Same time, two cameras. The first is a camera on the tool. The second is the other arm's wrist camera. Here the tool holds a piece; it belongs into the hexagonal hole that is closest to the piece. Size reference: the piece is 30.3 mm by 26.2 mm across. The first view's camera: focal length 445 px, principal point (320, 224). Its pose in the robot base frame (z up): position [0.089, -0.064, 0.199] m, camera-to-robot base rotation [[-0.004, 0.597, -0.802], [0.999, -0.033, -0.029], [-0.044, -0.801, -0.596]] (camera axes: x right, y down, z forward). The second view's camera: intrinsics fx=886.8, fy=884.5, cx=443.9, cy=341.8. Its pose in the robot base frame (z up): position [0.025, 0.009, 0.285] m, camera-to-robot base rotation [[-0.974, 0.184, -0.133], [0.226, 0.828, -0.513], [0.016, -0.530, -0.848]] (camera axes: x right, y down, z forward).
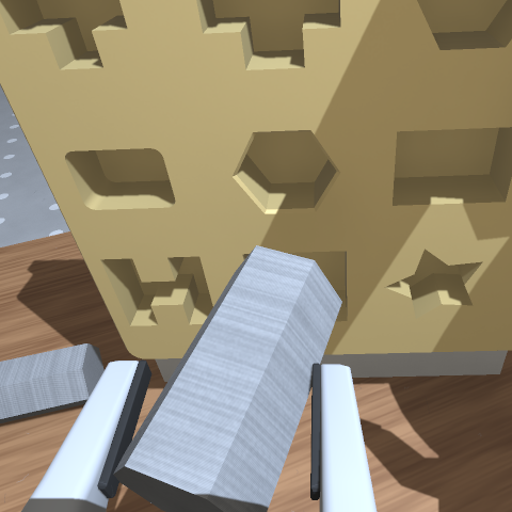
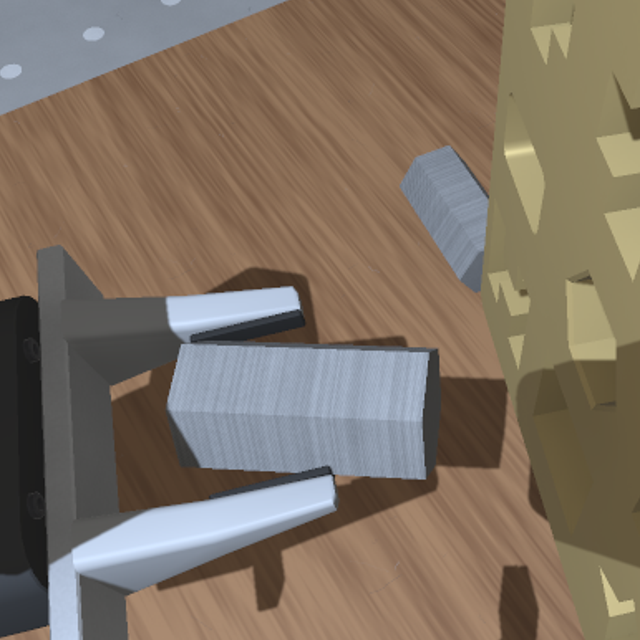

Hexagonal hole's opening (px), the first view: (286, 174)
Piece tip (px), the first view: (287, 286)
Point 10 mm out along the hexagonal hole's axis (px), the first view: (283, 192)
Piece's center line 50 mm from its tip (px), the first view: (189, 489)
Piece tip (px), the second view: (432, 411)
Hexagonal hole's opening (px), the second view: (589, 342)
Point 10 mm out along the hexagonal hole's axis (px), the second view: (543, 351)
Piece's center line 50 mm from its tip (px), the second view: (207, 401)
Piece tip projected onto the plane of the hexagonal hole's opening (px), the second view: (581, 381)
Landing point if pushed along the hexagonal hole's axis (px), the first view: (293, 213)

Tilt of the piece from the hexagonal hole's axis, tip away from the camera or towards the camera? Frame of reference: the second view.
Towards

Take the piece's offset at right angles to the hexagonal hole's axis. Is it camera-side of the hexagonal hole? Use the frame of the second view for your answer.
No.

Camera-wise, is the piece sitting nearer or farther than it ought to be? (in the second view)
farther

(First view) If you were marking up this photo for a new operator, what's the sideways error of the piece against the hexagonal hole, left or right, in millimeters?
Right, 4 mm
